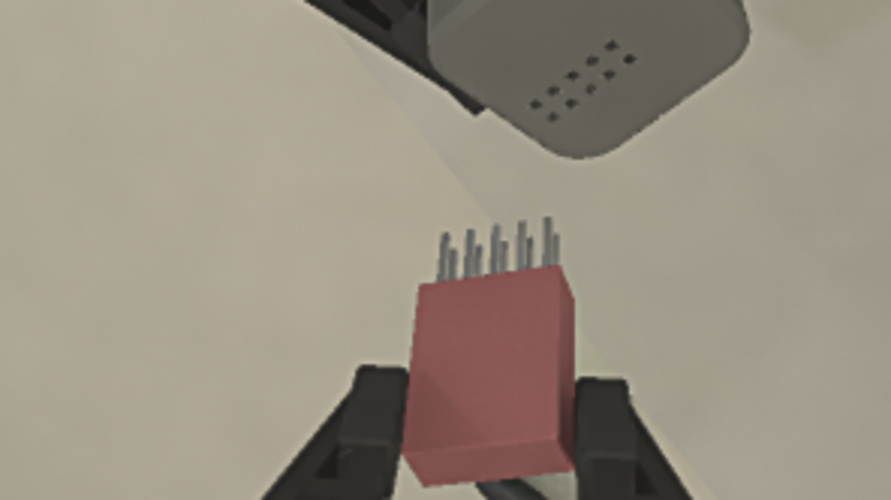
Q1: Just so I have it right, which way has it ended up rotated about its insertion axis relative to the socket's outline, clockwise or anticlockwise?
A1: Clockwise
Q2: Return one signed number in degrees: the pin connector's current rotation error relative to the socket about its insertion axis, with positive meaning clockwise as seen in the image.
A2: 29
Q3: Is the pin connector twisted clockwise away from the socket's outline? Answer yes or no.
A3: Yes
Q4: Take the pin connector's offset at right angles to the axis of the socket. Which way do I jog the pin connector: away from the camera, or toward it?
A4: toward
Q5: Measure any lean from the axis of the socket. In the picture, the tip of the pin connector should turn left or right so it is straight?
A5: left
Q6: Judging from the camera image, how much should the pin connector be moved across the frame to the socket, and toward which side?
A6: 13 mm toward the right
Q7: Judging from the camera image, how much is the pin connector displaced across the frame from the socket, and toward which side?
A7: 13 mm toward the left
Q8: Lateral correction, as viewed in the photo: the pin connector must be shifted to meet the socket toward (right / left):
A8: Right
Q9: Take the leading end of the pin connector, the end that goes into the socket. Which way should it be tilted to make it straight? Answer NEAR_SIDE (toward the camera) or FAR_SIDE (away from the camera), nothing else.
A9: FAR_SIDE
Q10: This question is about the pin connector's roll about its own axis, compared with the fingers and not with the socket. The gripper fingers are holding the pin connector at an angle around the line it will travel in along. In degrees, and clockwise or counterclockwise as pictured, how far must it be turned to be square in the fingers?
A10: 18 degrees, clockwise
